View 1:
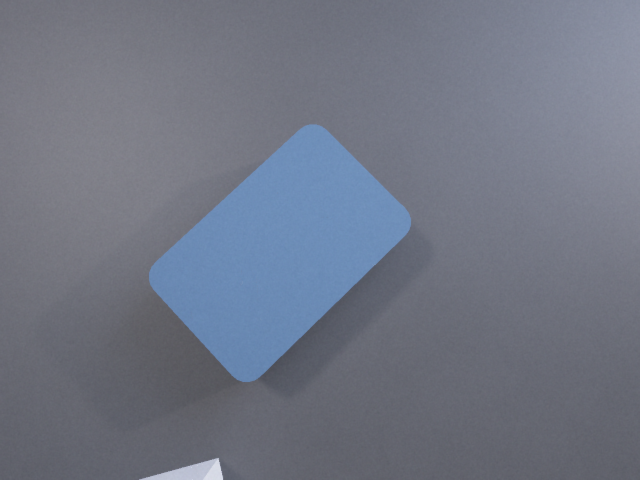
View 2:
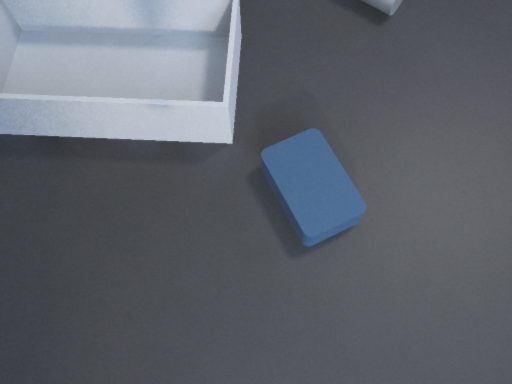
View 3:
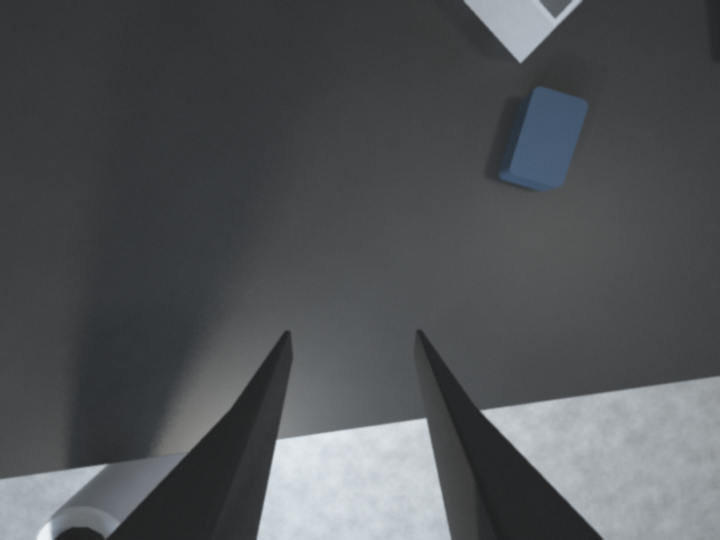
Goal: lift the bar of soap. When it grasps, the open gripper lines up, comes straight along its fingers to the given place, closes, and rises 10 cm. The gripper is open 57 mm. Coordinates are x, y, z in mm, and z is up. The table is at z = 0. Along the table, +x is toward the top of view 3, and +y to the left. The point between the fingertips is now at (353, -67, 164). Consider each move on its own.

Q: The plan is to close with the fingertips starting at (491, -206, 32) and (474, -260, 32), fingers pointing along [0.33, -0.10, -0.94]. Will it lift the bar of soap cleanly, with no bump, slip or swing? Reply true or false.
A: false

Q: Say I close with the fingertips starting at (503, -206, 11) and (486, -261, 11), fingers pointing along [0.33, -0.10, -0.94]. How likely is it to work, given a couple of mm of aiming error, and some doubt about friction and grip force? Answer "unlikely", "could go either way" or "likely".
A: could go either way

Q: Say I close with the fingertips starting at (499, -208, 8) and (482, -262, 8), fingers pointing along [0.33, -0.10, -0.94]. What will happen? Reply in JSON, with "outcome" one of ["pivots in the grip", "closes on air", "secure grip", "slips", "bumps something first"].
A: {"outcome": "secure grip"}

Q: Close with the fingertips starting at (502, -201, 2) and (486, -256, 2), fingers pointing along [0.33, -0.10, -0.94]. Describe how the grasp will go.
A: A finger hits the bar of soap on the way in.

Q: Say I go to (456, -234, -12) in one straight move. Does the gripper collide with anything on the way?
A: Yes.

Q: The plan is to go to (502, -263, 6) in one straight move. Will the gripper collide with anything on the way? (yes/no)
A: yes

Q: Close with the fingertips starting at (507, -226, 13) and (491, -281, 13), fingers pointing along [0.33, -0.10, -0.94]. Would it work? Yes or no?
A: No

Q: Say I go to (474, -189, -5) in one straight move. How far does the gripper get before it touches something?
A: About 207 mm

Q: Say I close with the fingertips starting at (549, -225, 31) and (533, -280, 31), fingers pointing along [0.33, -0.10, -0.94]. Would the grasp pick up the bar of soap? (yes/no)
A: no

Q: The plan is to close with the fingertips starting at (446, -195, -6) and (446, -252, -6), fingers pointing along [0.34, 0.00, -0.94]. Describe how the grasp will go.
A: A finger hits the table on the way in.
